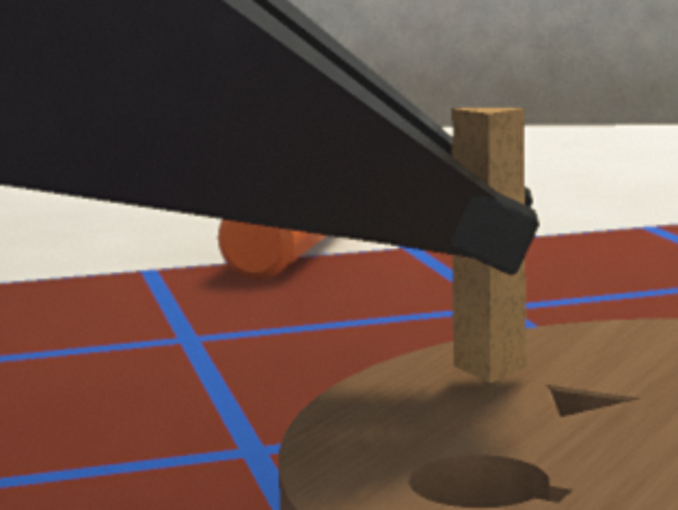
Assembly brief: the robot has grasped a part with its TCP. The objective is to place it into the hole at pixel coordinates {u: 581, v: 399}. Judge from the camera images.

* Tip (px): [489, 371]
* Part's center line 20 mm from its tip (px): [488, 201]
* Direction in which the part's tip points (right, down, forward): [0.01, 1.00, 0.02]
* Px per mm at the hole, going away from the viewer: 2.9
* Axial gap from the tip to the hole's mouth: 1.6 mm

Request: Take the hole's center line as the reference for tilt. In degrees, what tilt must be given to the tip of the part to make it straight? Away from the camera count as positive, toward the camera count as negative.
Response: +2°

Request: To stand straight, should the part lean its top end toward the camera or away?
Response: toward

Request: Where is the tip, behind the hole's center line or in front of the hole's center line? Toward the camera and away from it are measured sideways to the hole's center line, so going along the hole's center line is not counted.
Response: Behind

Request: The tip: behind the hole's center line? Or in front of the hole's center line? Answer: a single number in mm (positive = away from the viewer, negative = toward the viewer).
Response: 4.9

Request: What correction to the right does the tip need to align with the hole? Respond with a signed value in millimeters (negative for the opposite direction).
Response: 10.4

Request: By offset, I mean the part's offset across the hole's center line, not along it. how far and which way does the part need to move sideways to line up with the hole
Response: 10.4 mm right

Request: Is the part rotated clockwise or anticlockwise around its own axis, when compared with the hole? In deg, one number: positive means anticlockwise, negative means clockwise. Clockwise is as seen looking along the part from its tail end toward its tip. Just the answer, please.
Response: 26
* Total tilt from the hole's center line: 2°
